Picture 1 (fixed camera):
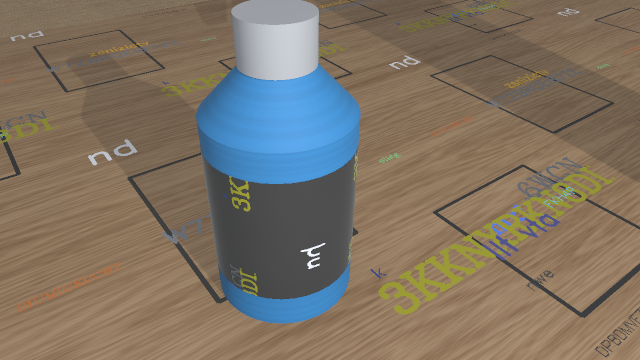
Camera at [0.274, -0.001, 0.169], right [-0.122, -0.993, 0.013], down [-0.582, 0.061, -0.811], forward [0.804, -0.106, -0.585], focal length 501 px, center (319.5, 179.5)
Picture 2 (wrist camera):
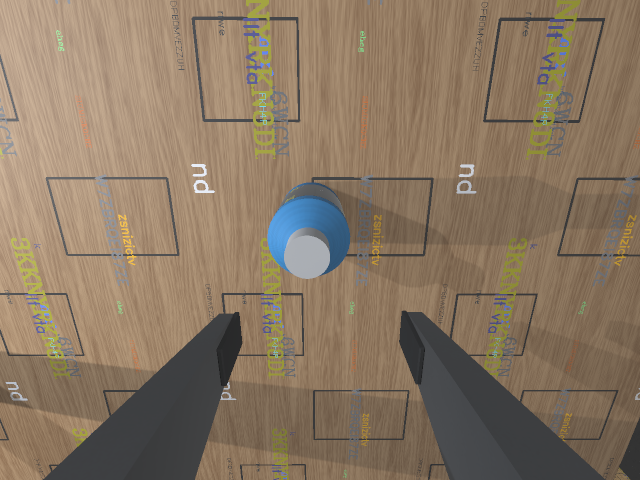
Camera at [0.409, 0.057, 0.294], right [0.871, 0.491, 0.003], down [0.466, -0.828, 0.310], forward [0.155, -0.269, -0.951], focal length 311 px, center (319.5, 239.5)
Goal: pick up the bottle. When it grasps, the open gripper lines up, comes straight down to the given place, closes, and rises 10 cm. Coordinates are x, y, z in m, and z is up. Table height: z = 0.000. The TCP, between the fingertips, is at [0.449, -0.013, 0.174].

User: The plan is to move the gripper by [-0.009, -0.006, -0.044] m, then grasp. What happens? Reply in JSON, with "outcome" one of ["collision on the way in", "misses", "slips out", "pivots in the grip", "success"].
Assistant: {"outcome": "misses"}
